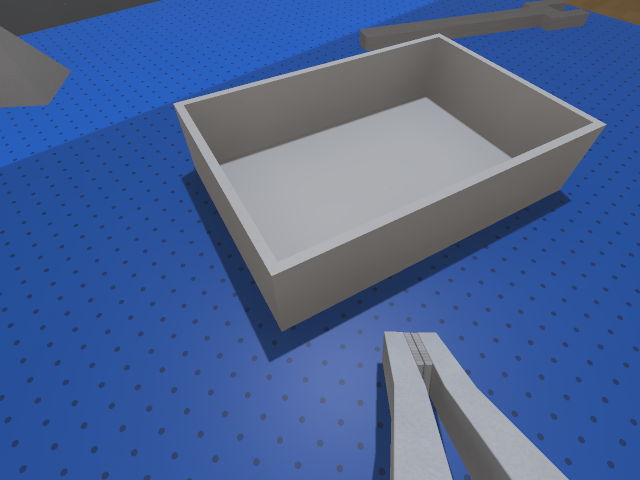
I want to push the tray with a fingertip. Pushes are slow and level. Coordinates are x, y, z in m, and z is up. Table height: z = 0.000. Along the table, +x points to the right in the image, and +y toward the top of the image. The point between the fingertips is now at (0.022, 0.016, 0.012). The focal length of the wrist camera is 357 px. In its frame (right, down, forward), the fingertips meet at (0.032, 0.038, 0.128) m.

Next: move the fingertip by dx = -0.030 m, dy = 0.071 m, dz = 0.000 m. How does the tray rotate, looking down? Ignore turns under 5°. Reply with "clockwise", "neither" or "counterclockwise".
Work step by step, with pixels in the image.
The push goes from (408, 346) to (323, 204).
In the image, it goes mostly up.
The center of mass is at (376, 159).
The push's line passes left of the center of mass.
Pushing up, left of the center of mass, turns it clockwise.
Answer: clockwise

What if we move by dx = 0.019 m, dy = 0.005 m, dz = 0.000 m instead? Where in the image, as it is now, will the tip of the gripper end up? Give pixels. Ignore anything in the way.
(459, 333)

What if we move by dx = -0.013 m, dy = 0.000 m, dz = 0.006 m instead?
(374, 339)

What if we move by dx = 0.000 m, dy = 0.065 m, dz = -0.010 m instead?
(384, 226)

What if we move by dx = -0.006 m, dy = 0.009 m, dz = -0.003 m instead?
(389, 326)
